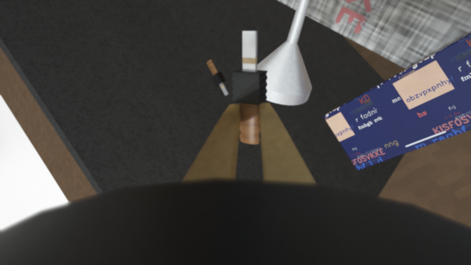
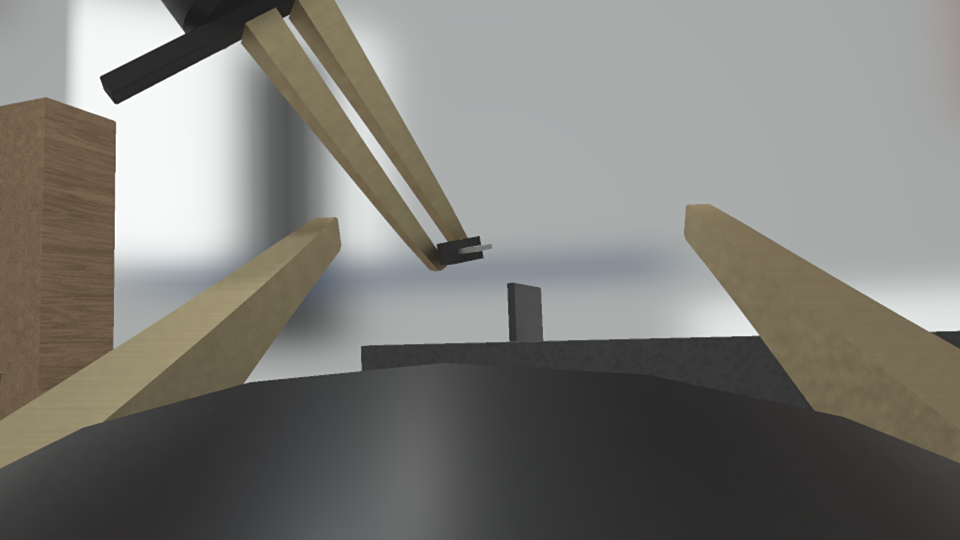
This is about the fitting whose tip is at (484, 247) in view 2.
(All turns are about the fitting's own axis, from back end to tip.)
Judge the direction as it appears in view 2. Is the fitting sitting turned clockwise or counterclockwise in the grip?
clockwise

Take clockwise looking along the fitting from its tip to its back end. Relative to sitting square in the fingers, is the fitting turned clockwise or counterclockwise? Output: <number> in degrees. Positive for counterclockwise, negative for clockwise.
-25.0

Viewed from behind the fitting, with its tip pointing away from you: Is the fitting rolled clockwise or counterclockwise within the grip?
counterclockwise
